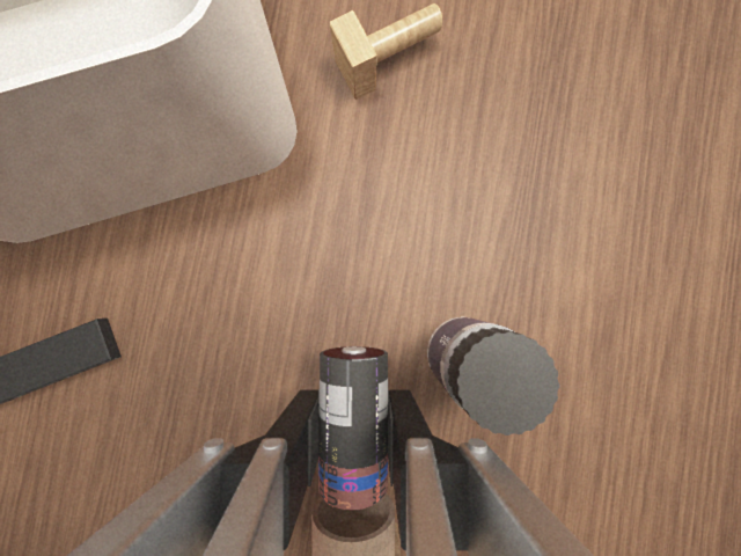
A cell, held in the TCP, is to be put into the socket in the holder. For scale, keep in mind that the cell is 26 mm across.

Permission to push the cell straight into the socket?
Yes. It's lined up and straight, so push it straight in.
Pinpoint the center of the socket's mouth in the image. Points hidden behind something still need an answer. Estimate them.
[353, 508]
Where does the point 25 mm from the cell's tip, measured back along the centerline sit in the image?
[353, 418]
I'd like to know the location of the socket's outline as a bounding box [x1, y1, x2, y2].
[317, 485, 389, 537]
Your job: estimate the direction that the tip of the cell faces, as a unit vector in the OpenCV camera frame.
[0.00, 1.00, -0.04]
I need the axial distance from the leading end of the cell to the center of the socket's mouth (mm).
8.3 mm
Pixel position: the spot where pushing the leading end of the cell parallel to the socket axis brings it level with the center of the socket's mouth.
[353, 508]
